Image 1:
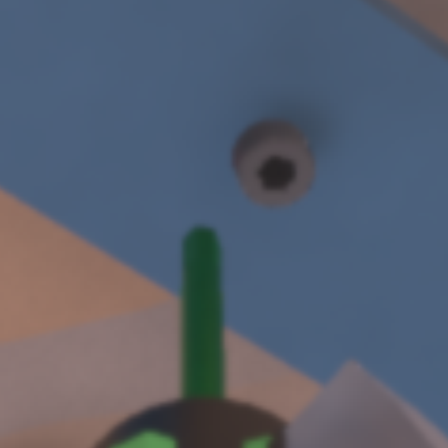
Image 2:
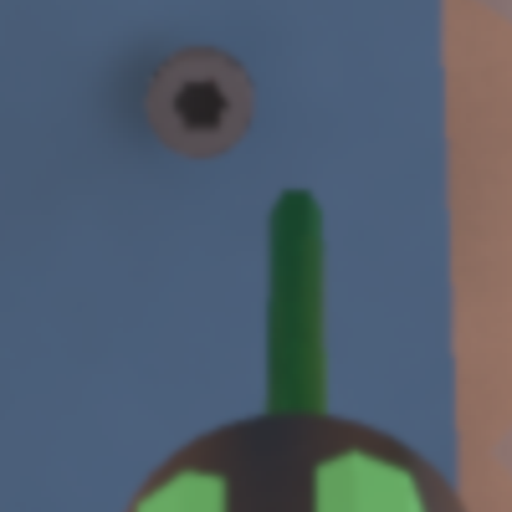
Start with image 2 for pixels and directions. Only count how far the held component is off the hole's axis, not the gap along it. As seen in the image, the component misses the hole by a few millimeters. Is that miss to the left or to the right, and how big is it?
To the right, 7.2 mm
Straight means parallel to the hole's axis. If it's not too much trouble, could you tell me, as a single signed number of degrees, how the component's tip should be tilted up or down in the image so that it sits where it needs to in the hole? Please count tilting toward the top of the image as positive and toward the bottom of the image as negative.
-10.6°
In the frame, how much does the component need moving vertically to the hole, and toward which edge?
6.3 mm, toward the top edge
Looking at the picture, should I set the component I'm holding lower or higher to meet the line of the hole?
higher
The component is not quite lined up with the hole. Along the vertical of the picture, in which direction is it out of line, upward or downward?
Downward
